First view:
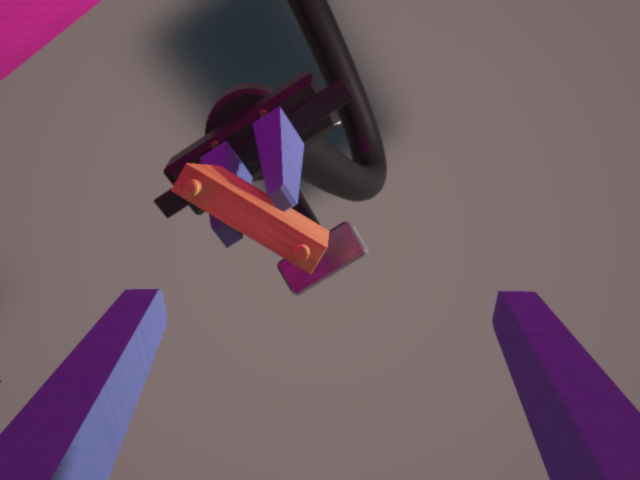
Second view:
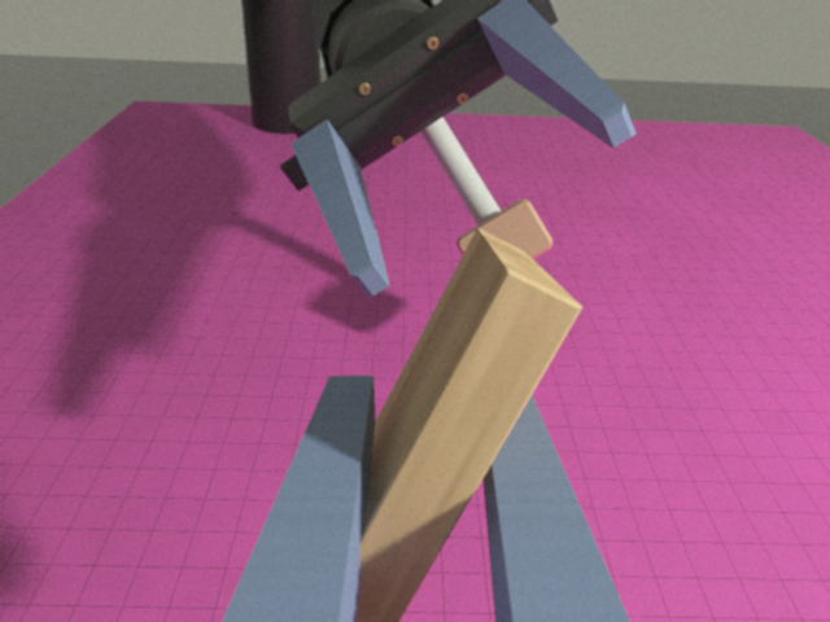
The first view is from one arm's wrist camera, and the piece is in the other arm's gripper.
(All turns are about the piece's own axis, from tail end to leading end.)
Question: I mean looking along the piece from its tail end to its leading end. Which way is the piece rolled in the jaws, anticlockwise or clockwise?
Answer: Clockwise
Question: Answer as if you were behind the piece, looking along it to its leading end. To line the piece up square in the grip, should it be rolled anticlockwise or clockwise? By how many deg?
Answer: 27° anticlockwise
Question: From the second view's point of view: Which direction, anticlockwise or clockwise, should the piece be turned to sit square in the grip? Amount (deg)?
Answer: 27° anticlockwise
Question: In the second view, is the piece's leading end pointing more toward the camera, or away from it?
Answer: Away
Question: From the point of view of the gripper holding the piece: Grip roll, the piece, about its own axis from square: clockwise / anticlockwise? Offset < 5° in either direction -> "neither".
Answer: Clockwise
